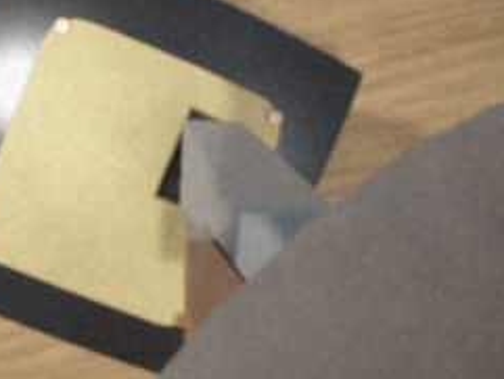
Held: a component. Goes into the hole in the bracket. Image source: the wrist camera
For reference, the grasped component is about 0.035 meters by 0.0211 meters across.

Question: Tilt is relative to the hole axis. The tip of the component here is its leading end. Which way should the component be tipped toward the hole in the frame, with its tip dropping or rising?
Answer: dropping
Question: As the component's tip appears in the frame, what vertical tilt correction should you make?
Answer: Tip tilted down
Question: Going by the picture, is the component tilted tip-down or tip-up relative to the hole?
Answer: tip-up
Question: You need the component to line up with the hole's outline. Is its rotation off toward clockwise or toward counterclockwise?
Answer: It's off toward counterclockwise.
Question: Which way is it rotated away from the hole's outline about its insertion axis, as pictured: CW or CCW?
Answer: CCW
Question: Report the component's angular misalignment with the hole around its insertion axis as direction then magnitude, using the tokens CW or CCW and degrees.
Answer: CCW 22.4
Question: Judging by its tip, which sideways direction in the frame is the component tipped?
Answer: Right
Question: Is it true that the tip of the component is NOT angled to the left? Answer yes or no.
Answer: yes
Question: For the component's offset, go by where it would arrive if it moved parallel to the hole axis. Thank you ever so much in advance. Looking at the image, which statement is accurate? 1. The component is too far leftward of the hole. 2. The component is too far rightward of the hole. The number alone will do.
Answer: 2
